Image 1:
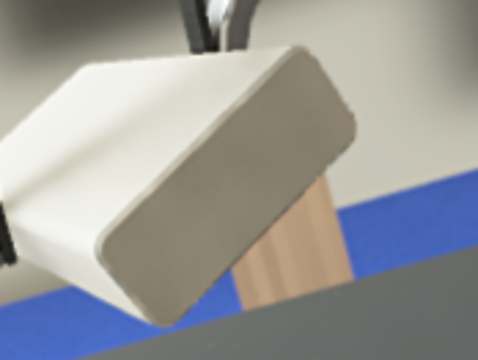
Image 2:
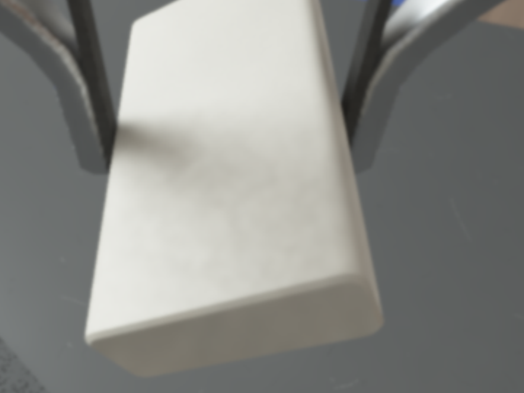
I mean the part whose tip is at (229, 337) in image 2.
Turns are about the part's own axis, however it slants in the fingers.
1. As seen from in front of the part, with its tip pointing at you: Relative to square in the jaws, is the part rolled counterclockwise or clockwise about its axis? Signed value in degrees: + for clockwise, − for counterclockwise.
-25
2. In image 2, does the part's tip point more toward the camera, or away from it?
toward
